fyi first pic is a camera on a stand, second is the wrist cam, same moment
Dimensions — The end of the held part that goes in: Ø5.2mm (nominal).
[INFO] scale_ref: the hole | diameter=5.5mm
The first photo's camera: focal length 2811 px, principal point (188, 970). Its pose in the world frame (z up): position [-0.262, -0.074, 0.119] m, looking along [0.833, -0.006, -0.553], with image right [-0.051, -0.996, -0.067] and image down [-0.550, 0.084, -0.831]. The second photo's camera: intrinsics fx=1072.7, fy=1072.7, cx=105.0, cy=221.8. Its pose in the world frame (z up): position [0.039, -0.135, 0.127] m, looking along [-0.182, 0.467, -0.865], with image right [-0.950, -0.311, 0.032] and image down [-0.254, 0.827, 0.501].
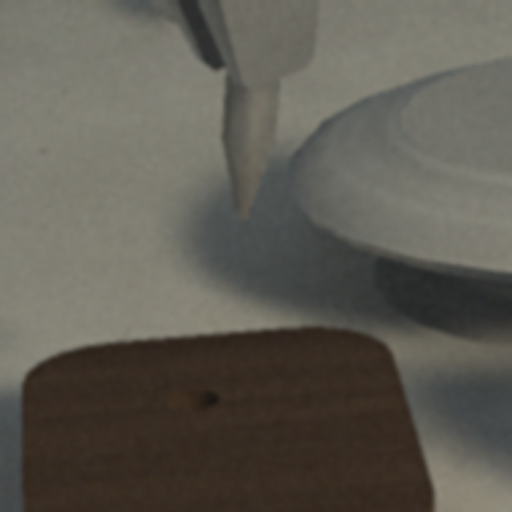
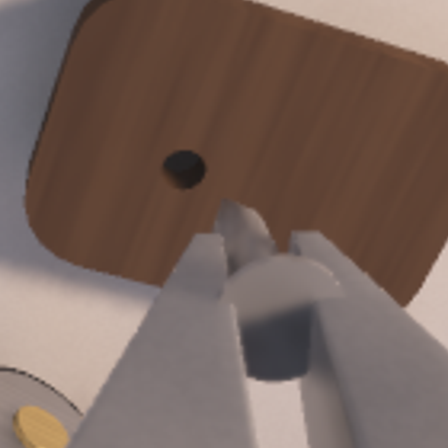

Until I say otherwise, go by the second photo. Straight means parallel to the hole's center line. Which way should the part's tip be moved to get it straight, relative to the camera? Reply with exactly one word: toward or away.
toward
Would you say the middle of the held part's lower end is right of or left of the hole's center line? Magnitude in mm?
Right, 3.8 mm
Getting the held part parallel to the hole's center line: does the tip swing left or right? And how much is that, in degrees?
Right, 4°
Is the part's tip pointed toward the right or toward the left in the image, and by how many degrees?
Toward the left, 4°
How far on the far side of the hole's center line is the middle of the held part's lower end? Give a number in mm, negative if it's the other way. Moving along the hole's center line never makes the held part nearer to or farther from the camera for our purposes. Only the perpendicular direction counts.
-4.9
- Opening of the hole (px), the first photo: (192, 400)
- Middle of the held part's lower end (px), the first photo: (242, 219)
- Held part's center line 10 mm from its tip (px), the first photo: (250, 117)
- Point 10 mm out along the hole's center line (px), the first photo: (185, 305)
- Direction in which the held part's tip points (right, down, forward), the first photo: [-0.06, 0.84, 0.55]
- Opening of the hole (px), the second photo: (183, 170)
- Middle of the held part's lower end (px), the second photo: (224, 201)
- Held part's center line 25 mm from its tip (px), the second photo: (275, 310)
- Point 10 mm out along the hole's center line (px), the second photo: (191, 209)
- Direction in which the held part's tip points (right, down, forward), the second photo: [-0.07, -0.39, 0.92]
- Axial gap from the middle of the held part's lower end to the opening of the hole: 18.4 mm
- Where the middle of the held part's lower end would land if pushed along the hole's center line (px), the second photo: (205, 128)
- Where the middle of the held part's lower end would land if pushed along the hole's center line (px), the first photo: (252, 397)
